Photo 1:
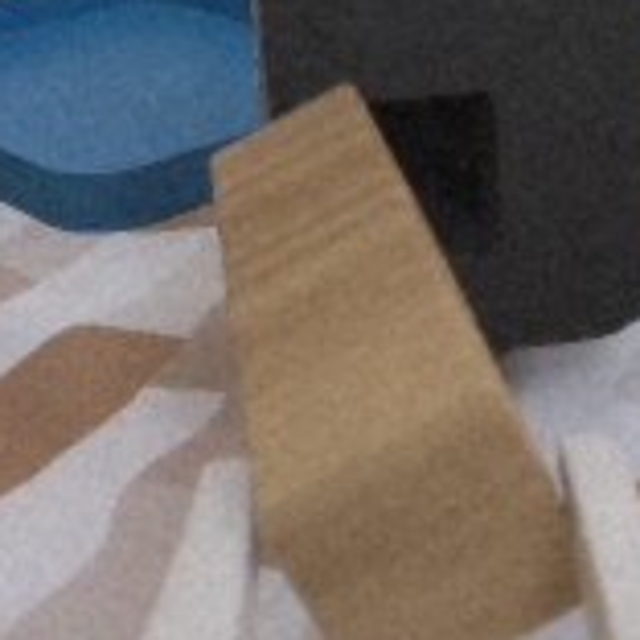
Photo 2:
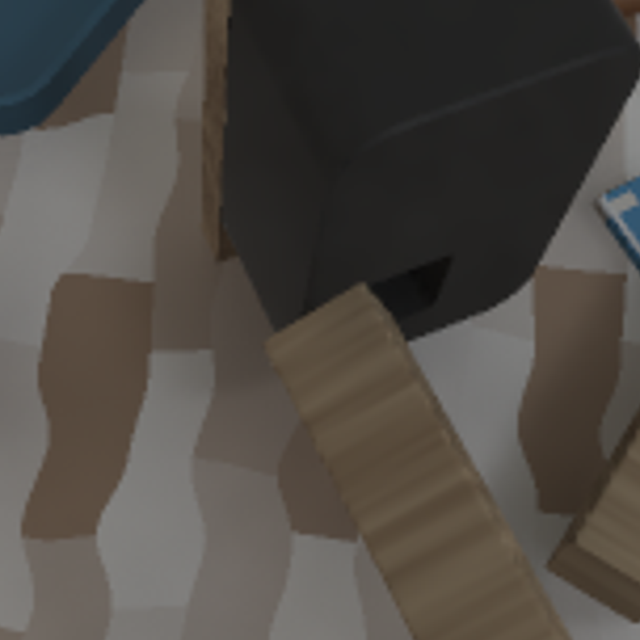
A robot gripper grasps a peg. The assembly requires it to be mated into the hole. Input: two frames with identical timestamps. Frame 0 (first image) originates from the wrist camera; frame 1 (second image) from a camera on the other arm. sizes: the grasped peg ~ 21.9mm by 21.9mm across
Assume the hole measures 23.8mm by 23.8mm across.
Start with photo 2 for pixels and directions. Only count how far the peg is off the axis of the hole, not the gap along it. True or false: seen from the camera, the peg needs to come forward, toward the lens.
False
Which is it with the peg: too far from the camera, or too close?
Too close to the camera, 4.8 mm.
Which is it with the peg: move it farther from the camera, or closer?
Move it farther from the camera, 4.8 mm.
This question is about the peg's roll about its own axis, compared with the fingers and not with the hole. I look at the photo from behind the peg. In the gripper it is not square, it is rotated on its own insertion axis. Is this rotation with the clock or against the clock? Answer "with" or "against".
against
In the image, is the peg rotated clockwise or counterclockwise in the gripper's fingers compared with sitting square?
counterclockwise
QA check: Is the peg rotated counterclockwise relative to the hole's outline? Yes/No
Yes
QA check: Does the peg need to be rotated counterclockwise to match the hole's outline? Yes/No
No
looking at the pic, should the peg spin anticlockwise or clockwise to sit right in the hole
clockwise
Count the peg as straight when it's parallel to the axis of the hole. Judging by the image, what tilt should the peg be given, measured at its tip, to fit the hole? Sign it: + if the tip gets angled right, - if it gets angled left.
1.9°
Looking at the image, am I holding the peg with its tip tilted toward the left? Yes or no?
Yes
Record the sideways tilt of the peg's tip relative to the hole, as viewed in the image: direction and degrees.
Left, 1.9°
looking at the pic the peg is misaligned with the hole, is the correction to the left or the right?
to the right
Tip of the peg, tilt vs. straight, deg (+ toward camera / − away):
-2.7°
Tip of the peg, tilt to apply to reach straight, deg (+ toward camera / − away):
2.7°
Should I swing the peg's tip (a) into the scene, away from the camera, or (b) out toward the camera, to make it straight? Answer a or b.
b
